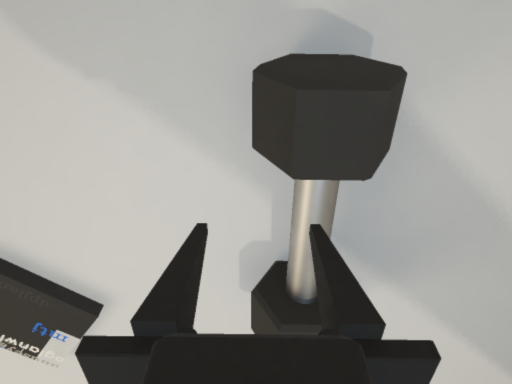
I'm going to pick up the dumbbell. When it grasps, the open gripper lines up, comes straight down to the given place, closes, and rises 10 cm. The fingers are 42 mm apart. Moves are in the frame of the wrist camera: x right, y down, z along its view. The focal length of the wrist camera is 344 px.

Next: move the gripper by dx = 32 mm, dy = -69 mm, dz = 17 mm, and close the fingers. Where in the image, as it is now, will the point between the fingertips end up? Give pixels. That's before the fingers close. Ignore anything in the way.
[328, 74]

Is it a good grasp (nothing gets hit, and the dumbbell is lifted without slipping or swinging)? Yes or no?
No

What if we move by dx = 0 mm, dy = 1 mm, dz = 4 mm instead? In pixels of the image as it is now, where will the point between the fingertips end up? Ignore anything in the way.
[258, 230]

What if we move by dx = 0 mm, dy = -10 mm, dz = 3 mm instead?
[258, 204]

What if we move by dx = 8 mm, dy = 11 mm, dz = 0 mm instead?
[276, 253]

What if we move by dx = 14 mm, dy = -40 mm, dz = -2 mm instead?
[291, 130]
